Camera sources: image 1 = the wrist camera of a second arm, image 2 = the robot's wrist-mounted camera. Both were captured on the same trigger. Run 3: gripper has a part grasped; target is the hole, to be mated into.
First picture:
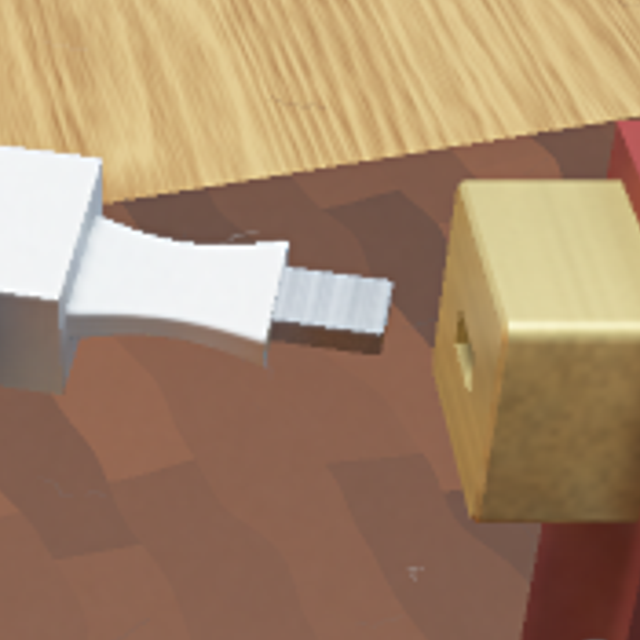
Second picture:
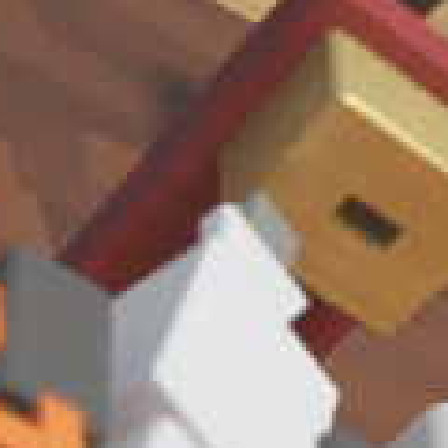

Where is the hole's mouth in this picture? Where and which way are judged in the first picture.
(464, 349)

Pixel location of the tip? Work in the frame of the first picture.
(387, 318)

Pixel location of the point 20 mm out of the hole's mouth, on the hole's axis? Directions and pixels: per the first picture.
(178, 349)

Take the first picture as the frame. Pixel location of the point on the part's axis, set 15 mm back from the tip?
(185, 291)

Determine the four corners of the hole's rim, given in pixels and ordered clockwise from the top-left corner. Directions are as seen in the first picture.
(460, 306), (474, 356), (468, 393), (455, 343)

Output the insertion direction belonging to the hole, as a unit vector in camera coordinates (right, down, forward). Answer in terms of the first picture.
[1.00, 0.00, 0.02]

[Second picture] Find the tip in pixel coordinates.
(269, 222)

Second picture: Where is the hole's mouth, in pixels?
(366, 223)

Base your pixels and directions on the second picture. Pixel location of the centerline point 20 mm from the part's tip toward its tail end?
(227, 332)

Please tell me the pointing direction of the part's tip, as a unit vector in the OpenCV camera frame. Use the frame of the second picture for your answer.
[0.20, -0.53, 0.82]

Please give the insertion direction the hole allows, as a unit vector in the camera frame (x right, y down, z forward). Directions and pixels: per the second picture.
[0.00, -0.66, 0.75]

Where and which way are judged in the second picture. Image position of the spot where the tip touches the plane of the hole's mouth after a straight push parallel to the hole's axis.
(267, 196)

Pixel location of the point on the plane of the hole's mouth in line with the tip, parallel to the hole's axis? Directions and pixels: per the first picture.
(441, 318)

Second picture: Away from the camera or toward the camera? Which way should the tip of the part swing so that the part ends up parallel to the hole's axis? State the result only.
toward

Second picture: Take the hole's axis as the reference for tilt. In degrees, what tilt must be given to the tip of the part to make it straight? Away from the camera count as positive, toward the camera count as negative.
-10°

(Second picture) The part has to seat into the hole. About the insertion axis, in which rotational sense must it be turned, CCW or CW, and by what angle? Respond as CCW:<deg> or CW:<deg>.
CCW:13

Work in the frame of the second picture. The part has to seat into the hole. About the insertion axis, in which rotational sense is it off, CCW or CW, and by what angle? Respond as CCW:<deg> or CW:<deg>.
CW:13

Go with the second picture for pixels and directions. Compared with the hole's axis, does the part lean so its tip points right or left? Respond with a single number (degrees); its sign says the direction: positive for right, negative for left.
10

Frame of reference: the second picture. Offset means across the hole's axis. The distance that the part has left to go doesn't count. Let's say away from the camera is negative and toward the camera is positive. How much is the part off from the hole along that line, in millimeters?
+3.9 mm

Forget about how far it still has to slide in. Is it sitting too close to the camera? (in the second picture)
Yes

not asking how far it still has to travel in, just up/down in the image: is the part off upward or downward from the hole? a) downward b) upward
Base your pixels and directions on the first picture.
b

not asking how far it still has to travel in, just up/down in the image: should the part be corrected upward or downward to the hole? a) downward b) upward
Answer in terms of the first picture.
a
